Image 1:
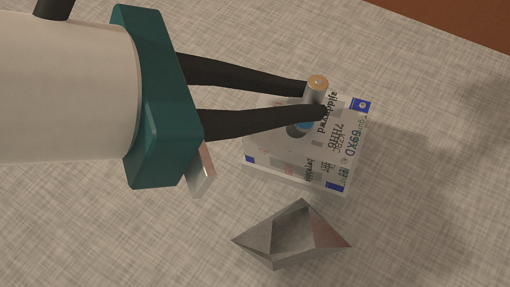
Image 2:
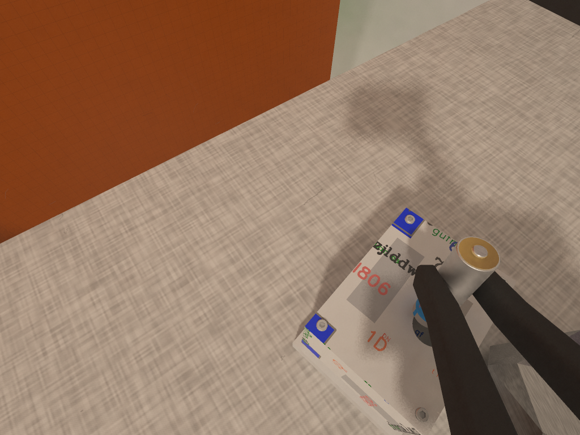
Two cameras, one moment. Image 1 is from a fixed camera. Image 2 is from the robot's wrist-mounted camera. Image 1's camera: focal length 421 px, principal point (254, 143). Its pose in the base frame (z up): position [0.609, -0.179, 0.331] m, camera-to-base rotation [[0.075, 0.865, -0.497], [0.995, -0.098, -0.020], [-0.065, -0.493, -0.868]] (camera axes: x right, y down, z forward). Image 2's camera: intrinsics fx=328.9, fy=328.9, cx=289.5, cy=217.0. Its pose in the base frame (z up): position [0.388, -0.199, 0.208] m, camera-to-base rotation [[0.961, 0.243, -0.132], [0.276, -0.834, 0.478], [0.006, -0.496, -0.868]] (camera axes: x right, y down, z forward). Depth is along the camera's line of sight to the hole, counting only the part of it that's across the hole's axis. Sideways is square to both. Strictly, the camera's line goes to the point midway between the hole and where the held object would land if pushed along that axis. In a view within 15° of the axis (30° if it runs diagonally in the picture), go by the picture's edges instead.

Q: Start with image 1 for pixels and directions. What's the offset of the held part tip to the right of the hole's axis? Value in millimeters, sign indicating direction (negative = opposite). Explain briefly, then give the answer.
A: Leading end at (303, 125), hole at (296, 128)
Gap along the axis ≈ 1.3 mm
Pushed straight in, it lands at (303, 125)
Its miss has a component of 6.5 px to the right
Scale that way ≈ 1.31 px/mm
Offset = 6.5 / 1.31 = 5.0 mm
Answer: 5.0
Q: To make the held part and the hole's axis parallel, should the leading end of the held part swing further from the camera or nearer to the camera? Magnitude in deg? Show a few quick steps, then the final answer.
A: Leading end at (303, 125)
50 mm back along its center line: (318, 82)
If it were straight, that would be at (306, 84)
The difference has a component of 3.9 px further from the camera
At about 1.21 px/mm, that's 3.9 / 1.21 = 3.2 mm
Its rear end leans asin(3.2 / 50) = 4° that way, so its leading end points nearer to the camera
Answer: 4° further
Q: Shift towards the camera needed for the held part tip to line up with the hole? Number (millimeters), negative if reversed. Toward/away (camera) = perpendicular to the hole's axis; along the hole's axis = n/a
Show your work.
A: Image 1: leading end at (303, 125), hole at (296, 128)
Image 2: leading end at (428, 313), hole at (431, 327)
Let g be the gap along the axis, d the offset away from image 1's camera, and s the offset to the right in image 1
s ≈ 5.0 mm
In image 1 it looks 3.2 mm out along the axis: 0.52 g + 0.85 d - 0.01 s = 3.2
In image 2 it looks 2.3 mm out along the axis: 0.42 g - 0.57 d + 0.71 s = 2.3
Solving: g = 1.2 mm, d = 3.1 mm
Answer: 3.1
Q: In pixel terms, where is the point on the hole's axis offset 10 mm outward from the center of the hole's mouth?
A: (297, 121)
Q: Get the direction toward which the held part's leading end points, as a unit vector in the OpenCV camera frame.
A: [-0.10, 0.53, 0.84]
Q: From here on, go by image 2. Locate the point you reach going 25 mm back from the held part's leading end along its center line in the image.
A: (449, 287)
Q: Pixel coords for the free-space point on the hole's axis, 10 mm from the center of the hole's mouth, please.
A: (440, 322)
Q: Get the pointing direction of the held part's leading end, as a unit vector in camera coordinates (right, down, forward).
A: [-0.02, 0.64, 0.77]
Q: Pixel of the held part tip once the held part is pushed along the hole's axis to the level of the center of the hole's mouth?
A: (427, 314)
